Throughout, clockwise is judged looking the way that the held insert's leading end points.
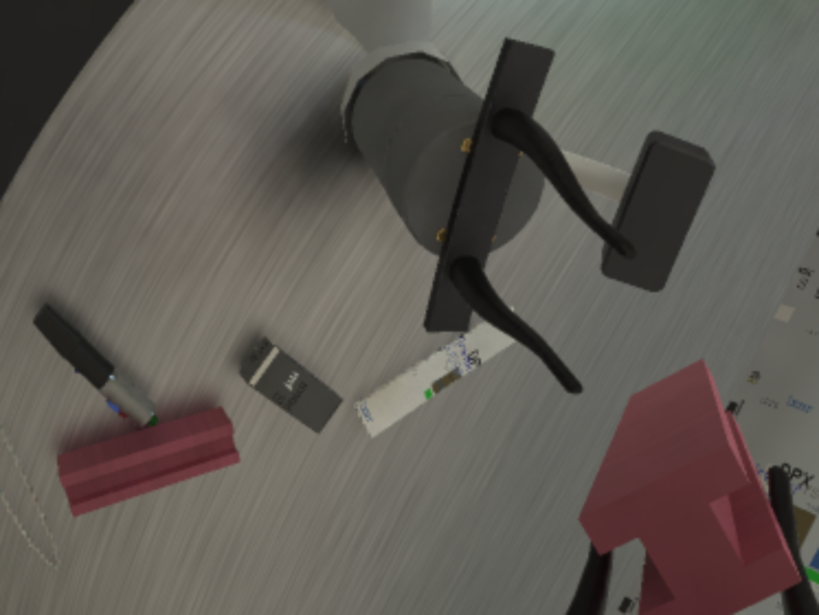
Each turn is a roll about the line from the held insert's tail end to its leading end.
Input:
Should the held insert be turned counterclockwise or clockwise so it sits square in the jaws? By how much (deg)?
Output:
Clockwise, 27.5°
